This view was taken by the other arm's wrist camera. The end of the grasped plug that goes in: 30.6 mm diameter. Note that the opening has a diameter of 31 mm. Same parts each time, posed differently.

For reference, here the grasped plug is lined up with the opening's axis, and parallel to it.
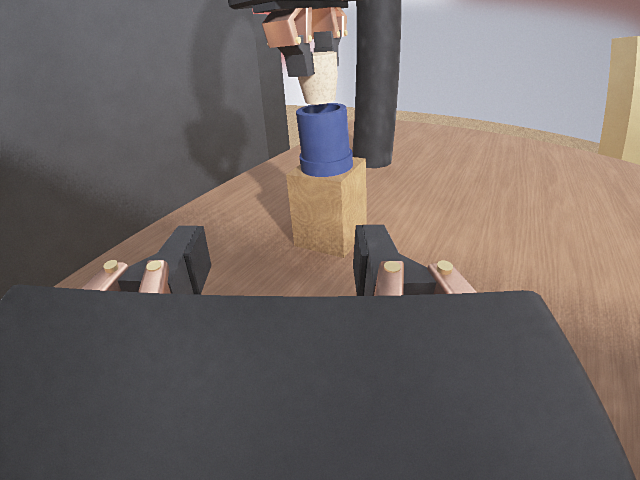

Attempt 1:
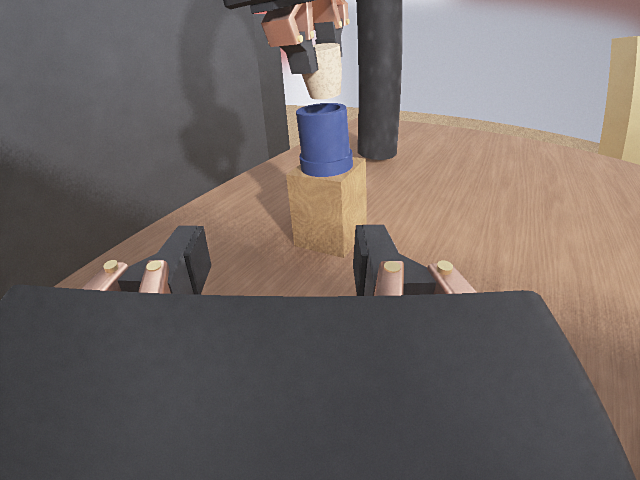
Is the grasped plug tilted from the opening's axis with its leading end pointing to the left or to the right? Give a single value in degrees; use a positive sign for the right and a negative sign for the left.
3

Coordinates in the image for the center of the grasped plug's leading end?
(325, 94)

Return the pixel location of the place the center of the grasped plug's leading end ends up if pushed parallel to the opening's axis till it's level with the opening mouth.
(326, 109)

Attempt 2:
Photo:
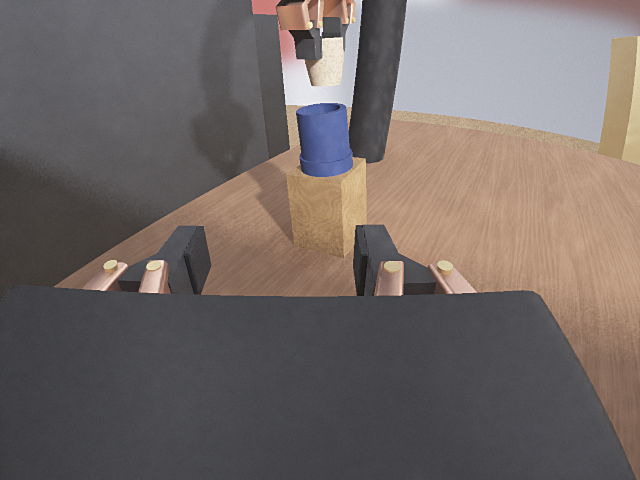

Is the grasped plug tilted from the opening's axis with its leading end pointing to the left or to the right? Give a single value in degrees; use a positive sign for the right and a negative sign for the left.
-2

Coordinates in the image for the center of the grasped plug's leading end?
(325, 84)

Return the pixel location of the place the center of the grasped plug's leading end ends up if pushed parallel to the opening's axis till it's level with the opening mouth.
(327, 104)

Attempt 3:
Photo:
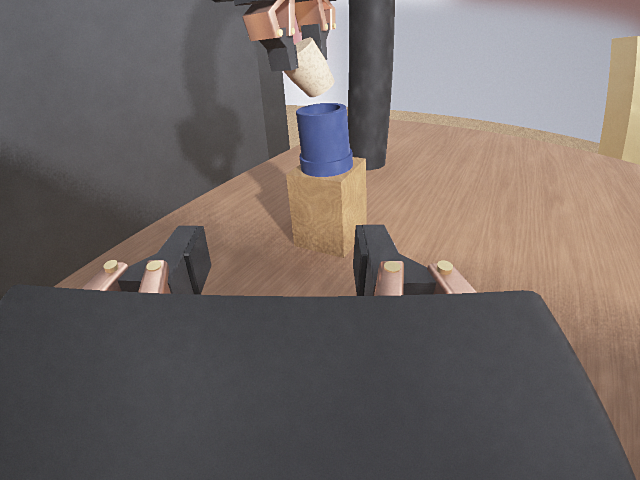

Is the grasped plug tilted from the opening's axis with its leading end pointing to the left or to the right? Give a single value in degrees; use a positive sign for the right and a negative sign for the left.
27

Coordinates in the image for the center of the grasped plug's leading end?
(321, 88)

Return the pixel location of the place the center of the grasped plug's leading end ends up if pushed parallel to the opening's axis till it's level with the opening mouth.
(323, 108)

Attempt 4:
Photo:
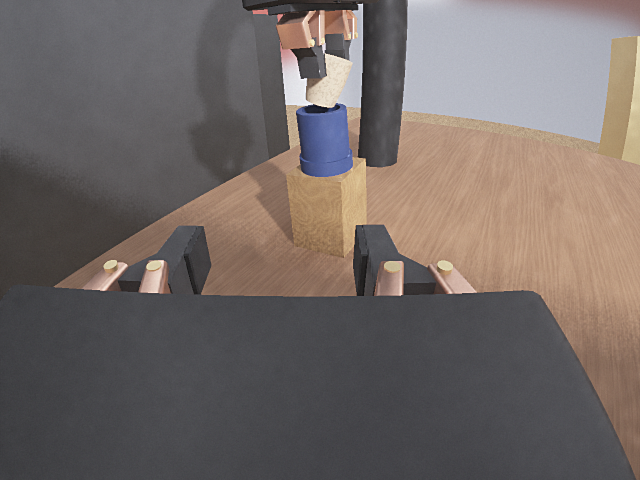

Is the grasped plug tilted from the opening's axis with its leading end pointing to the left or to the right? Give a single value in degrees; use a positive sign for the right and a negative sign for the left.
-20

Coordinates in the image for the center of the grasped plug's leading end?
(319, 102)

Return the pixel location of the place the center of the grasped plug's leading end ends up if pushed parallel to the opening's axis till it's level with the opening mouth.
(320, 107)

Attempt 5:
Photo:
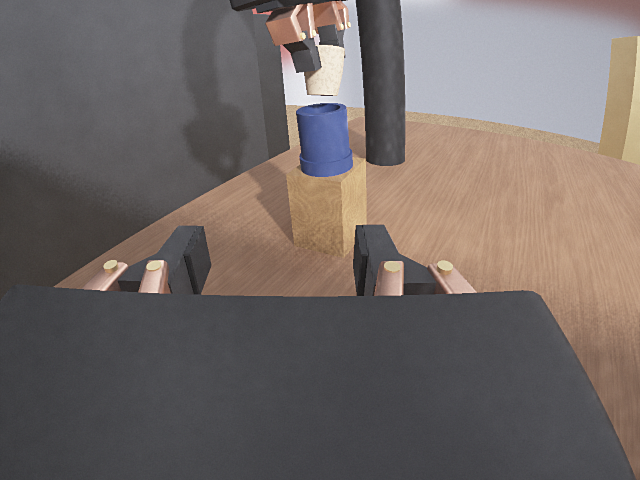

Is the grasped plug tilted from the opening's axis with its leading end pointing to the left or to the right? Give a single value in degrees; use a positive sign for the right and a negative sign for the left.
-8

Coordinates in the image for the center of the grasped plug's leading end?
(322, 95)

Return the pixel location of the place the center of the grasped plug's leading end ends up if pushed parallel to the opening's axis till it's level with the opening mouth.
(323, 108)

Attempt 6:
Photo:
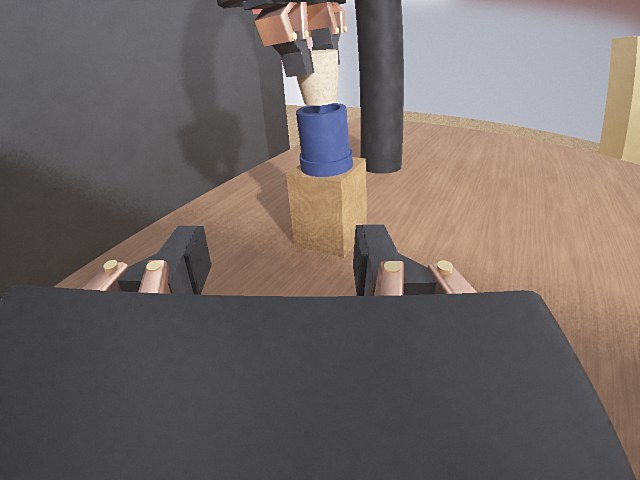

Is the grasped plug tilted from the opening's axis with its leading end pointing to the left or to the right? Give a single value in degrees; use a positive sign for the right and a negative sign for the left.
0

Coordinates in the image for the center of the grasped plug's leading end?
(320, 101)

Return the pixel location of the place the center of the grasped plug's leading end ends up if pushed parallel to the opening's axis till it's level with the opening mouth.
(321, 113)

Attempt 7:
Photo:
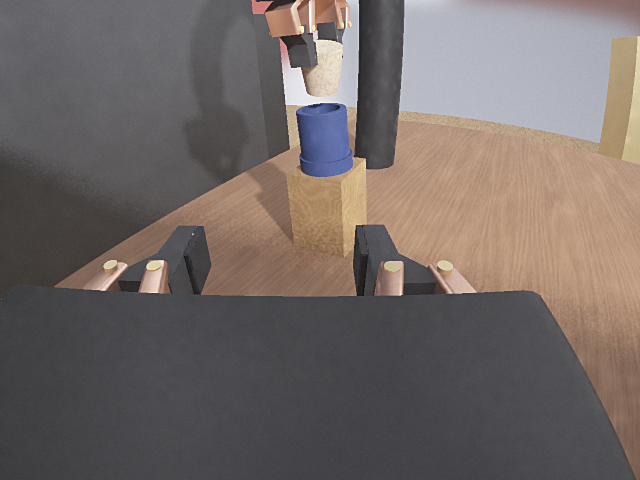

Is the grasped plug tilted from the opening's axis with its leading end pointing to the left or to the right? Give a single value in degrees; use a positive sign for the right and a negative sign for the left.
-5

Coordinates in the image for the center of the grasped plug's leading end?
(321, 90)

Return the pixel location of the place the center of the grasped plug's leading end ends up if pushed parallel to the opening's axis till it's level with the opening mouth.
(323, 107)
